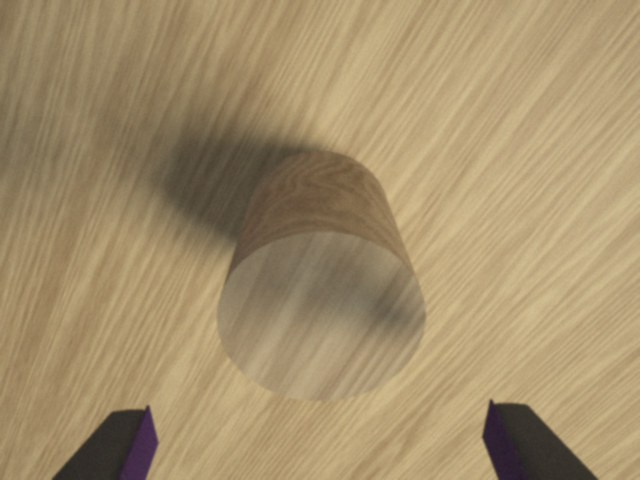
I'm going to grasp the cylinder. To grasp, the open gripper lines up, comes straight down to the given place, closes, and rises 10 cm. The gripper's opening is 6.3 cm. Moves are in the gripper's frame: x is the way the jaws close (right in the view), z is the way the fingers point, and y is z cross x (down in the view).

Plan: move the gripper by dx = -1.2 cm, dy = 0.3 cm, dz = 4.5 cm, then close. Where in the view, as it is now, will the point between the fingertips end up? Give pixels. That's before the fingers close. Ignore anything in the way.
(274, 299)

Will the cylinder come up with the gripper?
No

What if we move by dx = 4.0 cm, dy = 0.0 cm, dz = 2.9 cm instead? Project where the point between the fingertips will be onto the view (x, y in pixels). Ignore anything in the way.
(478, 322)

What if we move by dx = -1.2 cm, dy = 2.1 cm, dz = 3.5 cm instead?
(277, 375)

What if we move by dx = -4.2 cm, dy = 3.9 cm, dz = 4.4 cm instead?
(186, 399)

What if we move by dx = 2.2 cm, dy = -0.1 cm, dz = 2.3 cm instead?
(410, 336)

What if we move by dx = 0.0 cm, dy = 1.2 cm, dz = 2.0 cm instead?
(319, 391)
